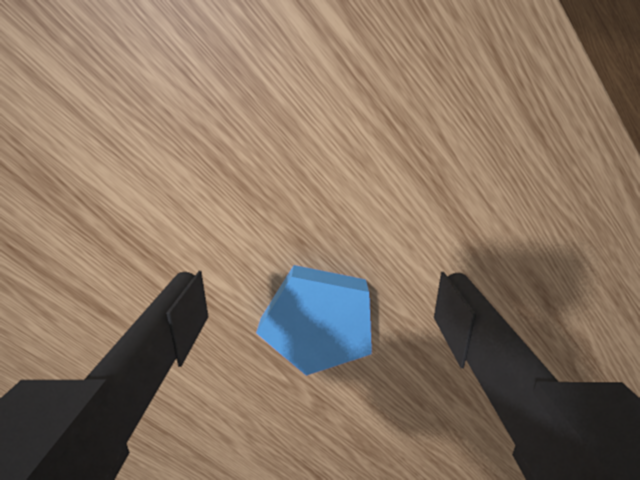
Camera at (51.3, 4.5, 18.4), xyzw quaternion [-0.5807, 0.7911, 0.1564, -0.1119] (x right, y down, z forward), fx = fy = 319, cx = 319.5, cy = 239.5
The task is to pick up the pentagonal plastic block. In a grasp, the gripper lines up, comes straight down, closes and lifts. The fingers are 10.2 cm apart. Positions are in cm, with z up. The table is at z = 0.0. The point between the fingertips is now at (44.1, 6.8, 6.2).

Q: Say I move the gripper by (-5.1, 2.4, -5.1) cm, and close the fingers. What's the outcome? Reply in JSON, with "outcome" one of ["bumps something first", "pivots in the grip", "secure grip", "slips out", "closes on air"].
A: {"outcome": "secure grip"}

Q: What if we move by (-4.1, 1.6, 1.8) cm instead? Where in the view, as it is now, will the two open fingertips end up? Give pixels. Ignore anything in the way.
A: (198, 401) and (428, 402)

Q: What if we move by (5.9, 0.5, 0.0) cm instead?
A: (125, 169) and (396, 170)

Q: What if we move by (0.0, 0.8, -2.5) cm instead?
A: (207, 272) and (404, 272)

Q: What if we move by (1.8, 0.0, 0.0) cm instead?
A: (186, 258) and (429, 259)
